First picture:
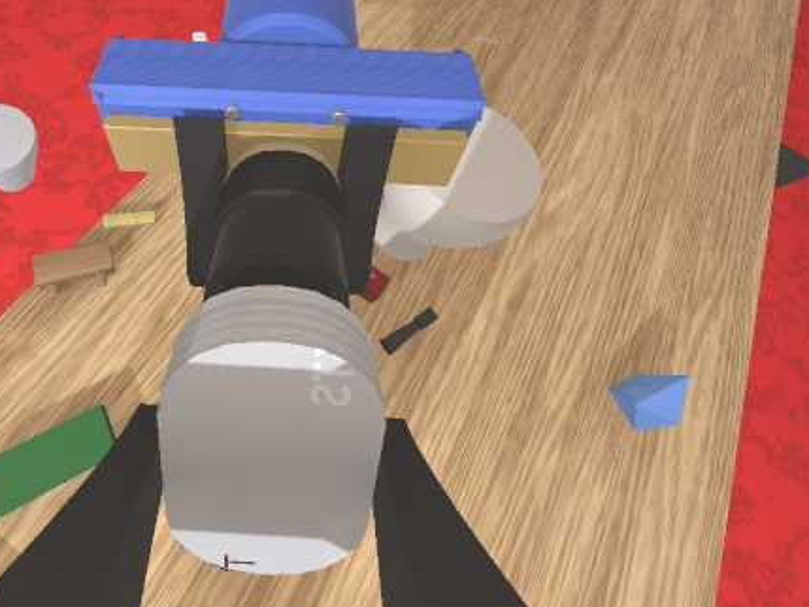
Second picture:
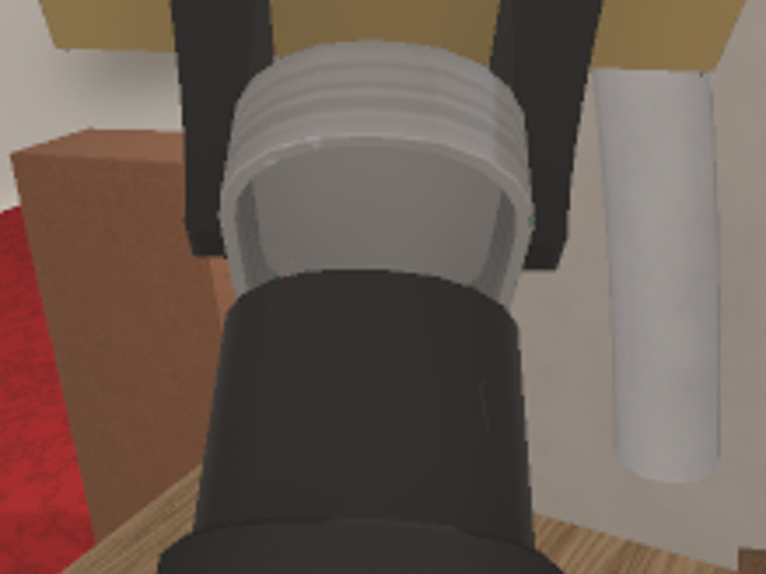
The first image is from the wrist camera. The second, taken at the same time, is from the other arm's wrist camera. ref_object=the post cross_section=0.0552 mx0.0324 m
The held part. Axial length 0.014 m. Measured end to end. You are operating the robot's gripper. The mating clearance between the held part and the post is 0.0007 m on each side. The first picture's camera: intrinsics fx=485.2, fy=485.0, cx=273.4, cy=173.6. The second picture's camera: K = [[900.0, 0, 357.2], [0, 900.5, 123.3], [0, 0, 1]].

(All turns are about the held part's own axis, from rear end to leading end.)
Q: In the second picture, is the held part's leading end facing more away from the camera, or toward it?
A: Toward
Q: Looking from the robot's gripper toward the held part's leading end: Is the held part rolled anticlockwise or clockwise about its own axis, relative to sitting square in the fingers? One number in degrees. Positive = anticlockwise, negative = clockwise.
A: 0
